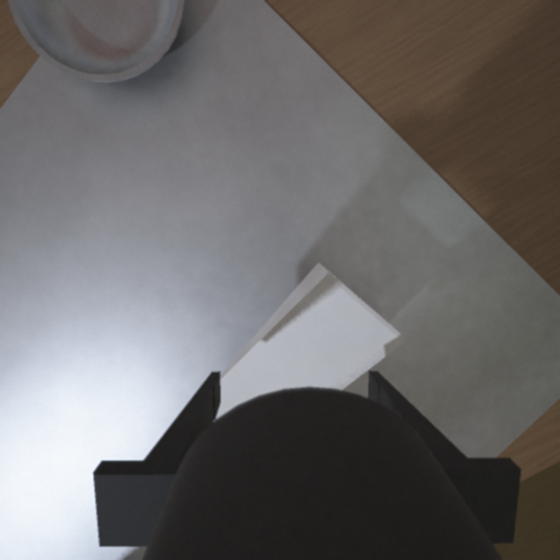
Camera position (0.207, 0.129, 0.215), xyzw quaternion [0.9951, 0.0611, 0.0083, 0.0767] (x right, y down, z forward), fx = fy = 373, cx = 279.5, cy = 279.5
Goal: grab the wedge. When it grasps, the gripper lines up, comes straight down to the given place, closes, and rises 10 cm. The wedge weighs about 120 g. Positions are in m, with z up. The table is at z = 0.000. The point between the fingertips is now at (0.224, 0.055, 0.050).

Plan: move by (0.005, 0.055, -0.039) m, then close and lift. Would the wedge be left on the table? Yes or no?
Yes
